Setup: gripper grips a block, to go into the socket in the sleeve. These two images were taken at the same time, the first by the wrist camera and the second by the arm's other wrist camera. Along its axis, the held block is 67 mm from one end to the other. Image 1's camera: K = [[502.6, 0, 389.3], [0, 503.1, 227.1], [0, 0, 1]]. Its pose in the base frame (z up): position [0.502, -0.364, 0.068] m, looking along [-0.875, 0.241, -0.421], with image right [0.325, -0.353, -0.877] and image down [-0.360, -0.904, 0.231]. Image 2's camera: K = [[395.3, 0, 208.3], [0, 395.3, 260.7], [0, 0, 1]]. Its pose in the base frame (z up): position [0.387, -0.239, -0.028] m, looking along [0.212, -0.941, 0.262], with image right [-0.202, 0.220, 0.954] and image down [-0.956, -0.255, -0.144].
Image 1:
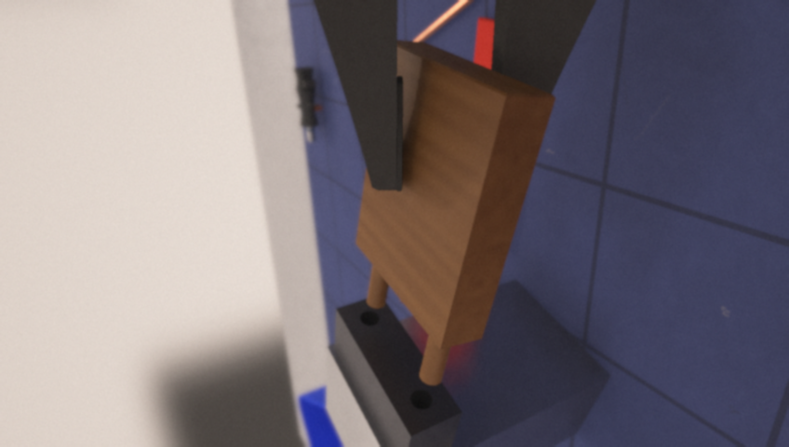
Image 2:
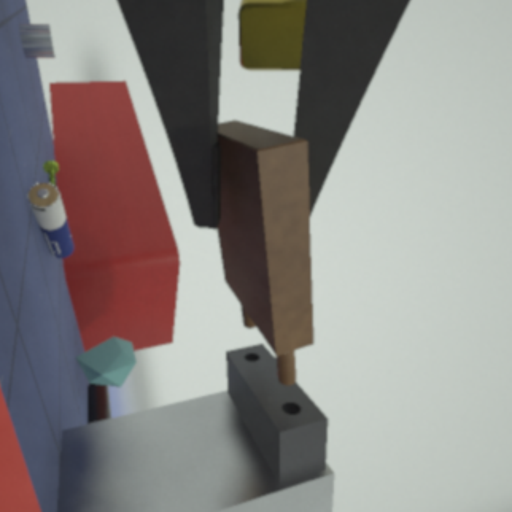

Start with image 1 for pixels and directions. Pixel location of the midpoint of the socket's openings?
(393, 355)
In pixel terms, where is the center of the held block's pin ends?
(400, 338)
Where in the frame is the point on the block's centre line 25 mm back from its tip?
(418, 253)
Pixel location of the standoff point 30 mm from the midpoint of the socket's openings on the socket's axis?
(406, 273)
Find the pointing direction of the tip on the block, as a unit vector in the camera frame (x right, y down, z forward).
[-0.15, 0.87, 0.47]
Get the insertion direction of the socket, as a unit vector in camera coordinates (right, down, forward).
[-0.09, 0.78, 0.62]
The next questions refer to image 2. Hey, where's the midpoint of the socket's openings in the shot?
(269, 380)
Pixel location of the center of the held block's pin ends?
(267, 349)
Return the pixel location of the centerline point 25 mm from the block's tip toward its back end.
(260, 282)
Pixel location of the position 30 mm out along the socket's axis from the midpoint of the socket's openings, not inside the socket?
(269, 293)
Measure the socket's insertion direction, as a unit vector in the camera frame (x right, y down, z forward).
[0.06, 0.95, 0.32]
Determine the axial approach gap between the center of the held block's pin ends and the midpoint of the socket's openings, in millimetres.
9.8
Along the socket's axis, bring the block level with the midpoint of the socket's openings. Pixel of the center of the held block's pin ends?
(267, 376)
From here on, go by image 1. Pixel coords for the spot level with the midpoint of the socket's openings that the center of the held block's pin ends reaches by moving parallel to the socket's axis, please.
(396, 362)
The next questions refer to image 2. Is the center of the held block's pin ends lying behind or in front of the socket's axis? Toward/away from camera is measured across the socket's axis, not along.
behind
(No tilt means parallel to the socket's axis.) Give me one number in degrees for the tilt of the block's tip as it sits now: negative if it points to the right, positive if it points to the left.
-4.1°
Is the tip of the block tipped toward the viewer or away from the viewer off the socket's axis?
away
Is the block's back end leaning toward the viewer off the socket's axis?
yes
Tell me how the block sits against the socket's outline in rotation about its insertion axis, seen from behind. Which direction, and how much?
Clockwise, 2.0 degrees
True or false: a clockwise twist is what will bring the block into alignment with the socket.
False
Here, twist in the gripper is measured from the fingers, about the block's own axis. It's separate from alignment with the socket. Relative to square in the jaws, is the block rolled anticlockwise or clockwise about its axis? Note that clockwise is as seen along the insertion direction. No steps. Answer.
anticlockwise
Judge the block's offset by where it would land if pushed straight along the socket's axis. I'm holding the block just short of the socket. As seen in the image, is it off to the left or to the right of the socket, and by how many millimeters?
To the left, 0.7 mm
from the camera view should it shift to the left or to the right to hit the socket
to the right
